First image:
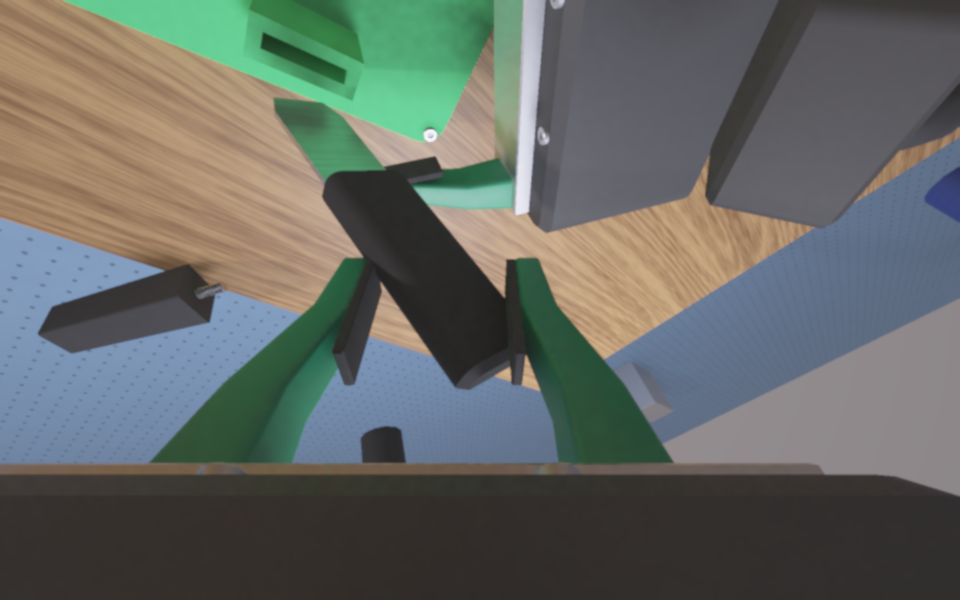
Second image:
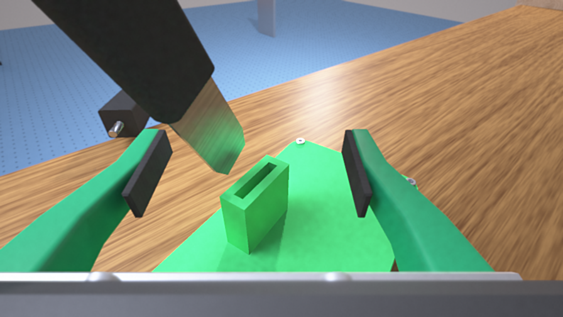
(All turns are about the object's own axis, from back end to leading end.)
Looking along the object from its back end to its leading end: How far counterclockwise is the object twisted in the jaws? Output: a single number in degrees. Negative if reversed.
-33
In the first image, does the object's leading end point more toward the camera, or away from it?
away
